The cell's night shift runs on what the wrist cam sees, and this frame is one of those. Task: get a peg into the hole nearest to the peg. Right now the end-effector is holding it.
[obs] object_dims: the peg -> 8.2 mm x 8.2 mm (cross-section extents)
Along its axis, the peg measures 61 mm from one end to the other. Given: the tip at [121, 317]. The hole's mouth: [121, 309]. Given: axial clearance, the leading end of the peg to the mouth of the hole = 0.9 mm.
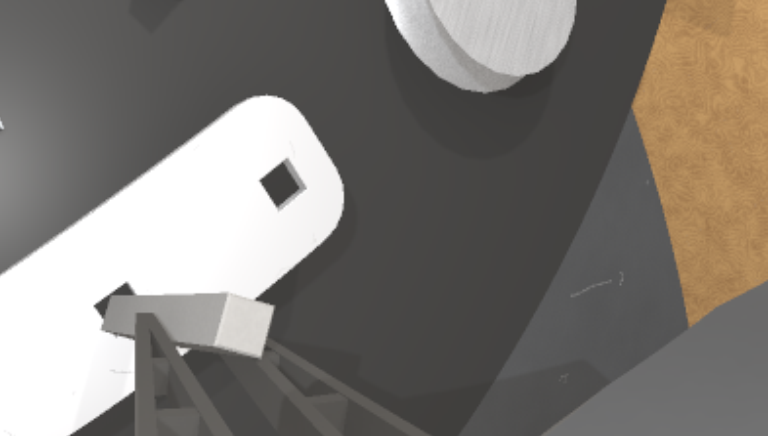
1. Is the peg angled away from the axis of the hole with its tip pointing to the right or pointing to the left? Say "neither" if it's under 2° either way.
left
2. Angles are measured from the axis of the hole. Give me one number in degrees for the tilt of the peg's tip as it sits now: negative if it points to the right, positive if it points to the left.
+5°
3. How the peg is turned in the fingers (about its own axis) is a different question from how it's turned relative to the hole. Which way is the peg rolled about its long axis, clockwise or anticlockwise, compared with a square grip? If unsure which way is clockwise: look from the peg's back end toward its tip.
clockwise
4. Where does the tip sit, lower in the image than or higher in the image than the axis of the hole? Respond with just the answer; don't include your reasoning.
lower
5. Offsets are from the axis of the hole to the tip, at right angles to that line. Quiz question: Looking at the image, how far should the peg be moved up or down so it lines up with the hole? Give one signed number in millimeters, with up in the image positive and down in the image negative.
+1.8 mm
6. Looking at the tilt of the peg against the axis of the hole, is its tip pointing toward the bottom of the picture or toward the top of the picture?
down
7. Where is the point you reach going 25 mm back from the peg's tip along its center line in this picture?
[160, 321]
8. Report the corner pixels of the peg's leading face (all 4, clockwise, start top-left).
[110, 295], [143, 305], [133, 339], [99, 330]
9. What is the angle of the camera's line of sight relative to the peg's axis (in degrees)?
17
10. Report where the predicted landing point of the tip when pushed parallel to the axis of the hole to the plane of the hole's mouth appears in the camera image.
[120, 317]
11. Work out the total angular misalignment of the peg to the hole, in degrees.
10
